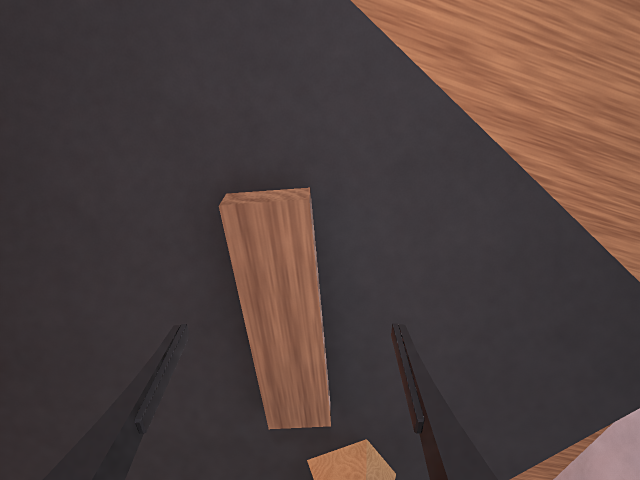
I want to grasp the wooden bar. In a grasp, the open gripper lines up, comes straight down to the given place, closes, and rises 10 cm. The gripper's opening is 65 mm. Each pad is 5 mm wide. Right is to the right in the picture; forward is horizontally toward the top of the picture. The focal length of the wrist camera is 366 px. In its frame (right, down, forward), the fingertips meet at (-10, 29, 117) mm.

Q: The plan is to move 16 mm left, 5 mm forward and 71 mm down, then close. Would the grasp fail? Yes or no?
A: No

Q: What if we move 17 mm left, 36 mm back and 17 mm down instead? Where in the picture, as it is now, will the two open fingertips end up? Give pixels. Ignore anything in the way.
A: (174, 367) and (333, 367)

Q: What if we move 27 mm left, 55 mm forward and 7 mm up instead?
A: (24, 171) and (301, 170)
